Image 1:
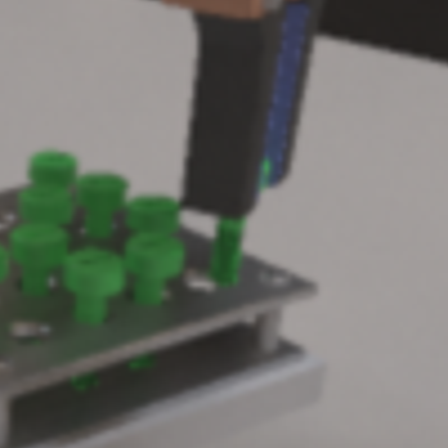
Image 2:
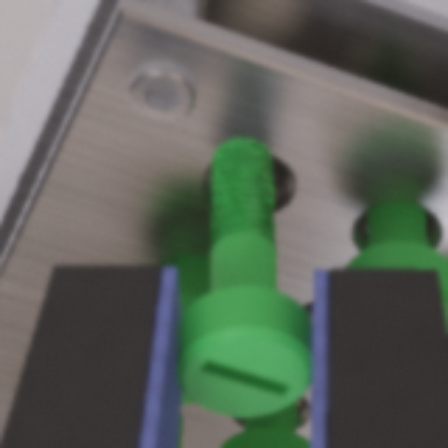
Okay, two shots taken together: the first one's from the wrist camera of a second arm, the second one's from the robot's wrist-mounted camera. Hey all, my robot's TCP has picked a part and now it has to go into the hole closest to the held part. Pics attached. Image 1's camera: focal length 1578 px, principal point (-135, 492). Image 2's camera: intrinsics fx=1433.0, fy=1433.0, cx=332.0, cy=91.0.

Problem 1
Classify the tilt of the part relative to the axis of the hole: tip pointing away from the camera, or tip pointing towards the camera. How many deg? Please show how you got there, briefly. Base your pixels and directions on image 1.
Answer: If it were straight, the part would be seen about 67° from end-on
It's seen about 64° from end-on
Its tail end leans 67 - 64 = 3° towards the camera, so its tip points away from the camera
Final answer: away, 3°
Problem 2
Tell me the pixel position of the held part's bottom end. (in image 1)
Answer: (222, 280)
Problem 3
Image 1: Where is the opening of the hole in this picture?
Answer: (204, 278)
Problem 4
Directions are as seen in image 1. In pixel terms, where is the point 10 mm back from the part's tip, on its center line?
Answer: (230, 227)
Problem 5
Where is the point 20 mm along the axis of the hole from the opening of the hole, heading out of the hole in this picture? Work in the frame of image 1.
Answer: (220, 168)
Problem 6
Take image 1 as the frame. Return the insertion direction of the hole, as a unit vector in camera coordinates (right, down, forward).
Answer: [-0.03, 0.85, 0.52]
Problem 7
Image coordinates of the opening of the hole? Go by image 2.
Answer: (249, 184)
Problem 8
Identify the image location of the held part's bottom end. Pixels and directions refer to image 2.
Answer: (242, 159)
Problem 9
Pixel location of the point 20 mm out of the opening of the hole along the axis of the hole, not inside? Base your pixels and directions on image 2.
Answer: (235, 381)
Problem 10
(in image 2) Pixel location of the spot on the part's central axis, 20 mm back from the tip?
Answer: (245, 354)
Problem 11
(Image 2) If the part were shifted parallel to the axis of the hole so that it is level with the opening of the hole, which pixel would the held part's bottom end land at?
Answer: (242, 156)
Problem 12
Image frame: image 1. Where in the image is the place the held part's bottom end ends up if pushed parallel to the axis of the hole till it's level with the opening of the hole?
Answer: (222, 281)
